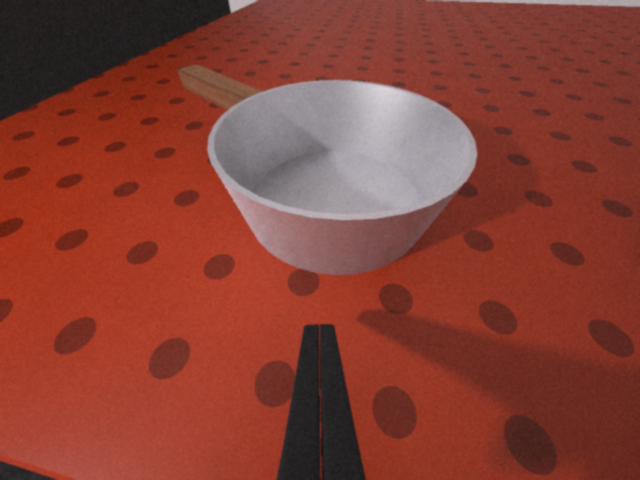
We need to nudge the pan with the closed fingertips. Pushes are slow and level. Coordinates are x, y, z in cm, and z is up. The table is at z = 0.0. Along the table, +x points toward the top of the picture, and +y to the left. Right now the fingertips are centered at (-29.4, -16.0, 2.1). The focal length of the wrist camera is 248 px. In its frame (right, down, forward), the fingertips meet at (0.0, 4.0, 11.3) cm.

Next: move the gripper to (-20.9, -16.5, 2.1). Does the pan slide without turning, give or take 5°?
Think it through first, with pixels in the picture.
The push goes from (319, 328) to (326, 202).
In the picture, it goes mostly up.
The center of mass is at (330, 174).
The push's line passes through the center of mass.
Pushing up, through the center of mass, slides it with almost no turn.
Answer: Yes.

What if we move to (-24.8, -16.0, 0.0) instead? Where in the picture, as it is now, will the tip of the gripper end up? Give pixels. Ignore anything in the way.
(319, 267)

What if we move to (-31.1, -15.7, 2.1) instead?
(312, 368)

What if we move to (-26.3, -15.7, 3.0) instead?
(312, 261)

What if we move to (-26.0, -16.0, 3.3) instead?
(319, 253)

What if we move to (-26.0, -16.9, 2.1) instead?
(336, 264)

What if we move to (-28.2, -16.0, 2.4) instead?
(319, 301)
